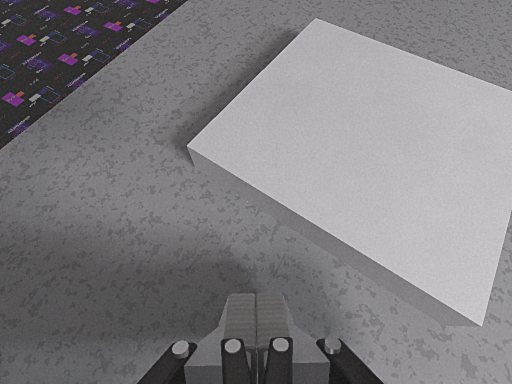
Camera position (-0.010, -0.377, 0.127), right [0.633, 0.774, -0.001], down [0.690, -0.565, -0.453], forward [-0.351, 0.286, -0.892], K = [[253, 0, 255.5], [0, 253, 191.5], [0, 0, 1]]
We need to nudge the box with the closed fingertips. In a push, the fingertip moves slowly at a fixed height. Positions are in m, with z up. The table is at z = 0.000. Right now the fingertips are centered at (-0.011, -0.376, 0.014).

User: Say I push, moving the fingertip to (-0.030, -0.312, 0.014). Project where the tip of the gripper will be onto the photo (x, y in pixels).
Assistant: (331, 194)

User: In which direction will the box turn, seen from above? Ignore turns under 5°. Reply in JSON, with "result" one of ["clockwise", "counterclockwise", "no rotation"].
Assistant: {"result": "no rotation"}
